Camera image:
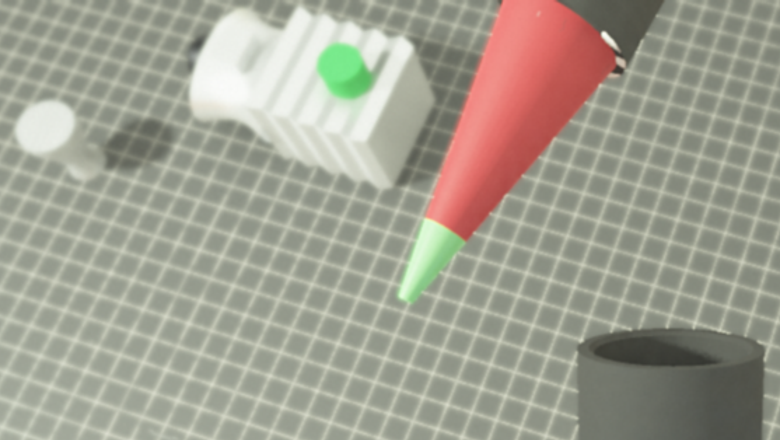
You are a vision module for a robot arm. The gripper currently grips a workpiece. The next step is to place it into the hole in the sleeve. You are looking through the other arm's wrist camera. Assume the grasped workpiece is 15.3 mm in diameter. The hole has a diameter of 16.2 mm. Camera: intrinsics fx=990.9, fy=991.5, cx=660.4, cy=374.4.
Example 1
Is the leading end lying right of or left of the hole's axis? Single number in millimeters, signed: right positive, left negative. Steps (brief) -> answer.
Leading end at (405, 300), hole at (670, 346)
Gap along the axis ≈ 5.3 mm
Pushed straight in, it lands at (408, 351)
Its miss has a component of 262.1 px left
Scale that way ≈ 9.75 px/mm
Offset = 262.1 / 9.75 = 26.9 mm
So: -26.9
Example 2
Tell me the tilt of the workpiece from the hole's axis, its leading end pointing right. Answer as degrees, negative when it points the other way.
-30
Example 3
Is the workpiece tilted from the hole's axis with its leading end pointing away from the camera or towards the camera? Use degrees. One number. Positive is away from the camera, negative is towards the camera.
-18
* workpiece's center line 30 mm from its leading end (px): (550, 49)
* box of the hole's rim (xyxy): [593, 331, 748, 365]
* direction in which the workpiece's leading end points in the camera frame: [-0.47, 0.87, -0.11]
